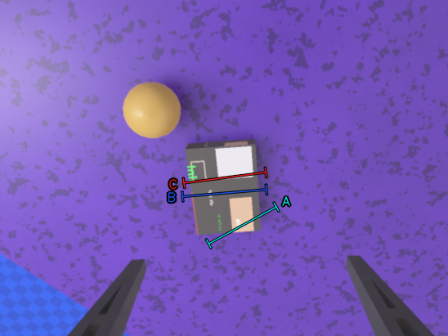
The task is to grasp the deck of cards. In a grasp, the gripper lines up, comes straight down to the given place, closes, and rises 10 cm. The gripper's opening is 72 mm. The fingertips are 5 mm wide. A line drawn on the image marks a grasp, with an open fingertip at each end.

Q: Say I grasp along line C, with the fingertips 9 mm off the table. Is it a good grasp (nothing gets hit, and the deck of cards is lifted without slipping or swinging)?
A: Yes.
